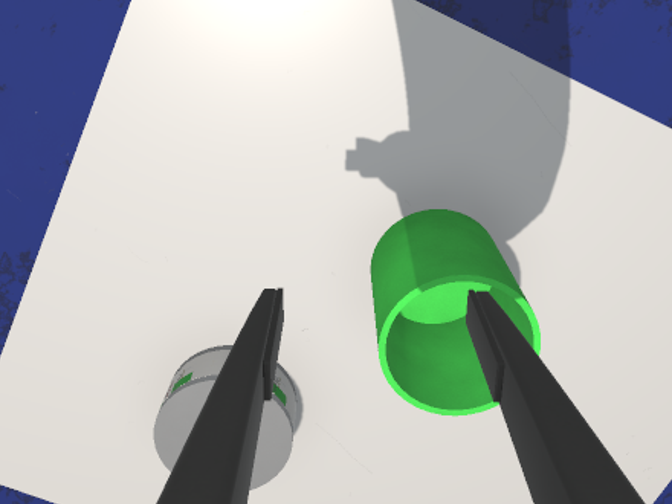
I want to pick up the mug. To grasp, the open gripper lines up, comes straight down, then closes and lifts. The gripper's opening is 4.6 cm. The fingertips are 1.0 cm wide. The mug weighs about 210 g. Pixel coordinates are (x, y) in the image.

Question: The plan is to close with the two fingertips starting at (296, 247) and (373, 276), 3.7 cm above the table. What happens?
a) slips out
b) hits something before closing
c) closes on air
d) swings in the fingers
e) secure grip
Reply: b
